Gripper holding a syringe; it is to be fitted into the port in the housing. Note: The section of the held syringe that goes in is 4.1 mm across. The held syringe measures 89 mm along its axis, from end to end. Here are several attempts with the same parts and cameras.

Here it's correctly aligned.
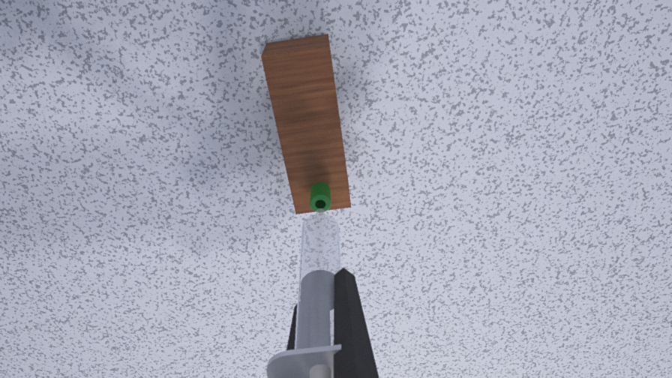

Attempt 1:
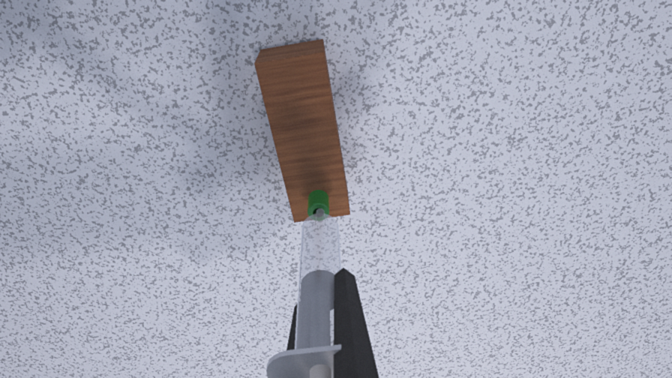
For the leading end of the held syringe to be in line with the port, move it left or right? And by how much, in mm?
left, 1 mm

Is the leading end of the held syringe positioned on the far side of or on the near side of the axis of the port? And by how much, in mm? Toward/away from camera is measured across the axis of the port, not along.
near side, 1 mm

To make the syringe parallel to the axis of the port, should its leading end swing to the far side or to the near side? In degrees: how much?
0°

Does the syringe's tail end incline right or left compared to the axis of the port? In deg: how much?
0°
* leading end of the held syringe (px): (320, 211)
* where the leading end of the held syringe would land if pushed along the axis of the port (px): (320, 210)

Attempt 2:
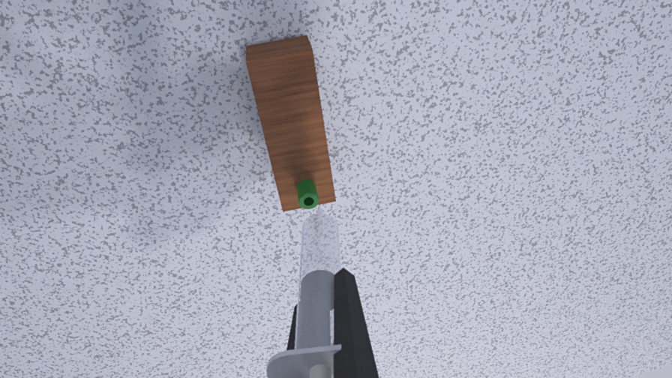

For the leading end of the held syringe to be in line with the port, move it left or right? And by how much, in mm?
left, 4 mm

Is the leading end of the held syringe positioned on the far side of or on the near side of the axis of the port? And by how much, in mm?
near side, 3 mm

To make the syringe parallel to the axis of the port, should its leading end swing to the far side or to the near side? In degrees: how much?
near side, 4°

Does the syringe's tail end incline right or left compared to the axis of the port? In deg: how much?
left, 7°
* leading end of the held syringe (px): (320, 211)
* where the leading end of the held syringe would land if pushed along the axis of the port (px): (316, 195)

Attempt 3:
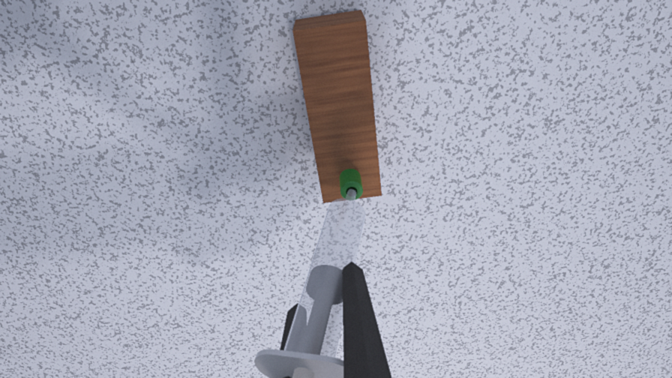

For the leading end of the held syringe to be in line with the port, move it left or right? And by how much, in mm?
0 mm

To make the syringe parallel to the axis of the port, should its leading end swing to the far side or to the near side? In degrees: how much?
far side, 8°

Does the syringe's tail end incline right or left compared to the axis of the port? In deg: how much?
left, 14°
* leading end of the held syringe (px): (352, 192)
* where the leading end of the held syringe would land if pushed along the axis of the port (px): (351, 191)

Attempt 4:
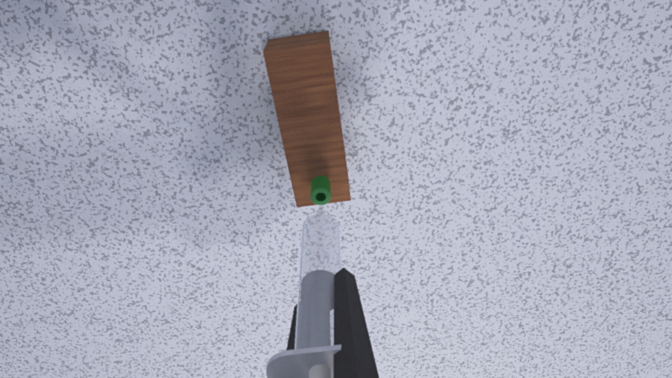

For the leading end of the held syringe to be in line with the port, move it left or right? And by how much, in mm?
0 mm

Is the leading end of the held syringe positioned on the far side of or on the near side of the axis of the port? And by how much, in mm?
0 mm

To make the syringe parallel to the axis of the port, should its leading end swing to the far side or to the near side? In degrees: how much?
0°

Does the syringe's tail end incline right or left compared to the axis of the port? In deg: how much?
0°
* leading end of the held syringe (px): (320, 211)
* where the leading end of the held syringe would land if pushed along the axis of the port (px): (320, 197)

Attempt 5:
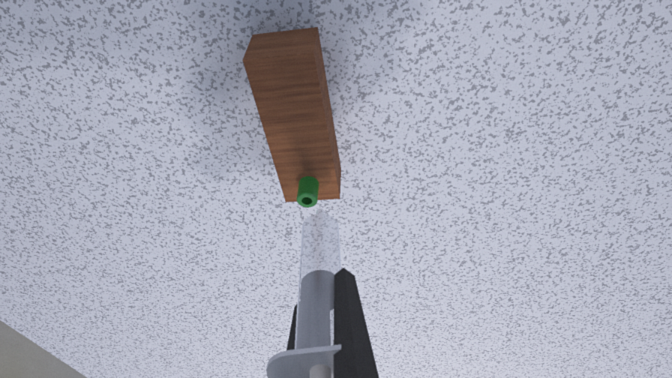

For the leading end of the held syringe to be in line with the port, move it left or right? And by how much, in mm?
left, 6 mm

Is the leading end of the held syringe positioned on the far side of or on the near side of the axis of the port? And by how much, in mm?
near side, 3 mm

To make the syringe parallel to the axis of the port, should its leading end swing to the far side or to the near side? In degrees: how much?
near side, 13°

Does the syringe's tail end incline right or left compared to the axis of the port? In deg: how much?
right, 3°
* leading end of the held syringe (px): (320, 211)
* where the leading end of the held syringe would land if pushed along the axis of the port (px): (321, 198)
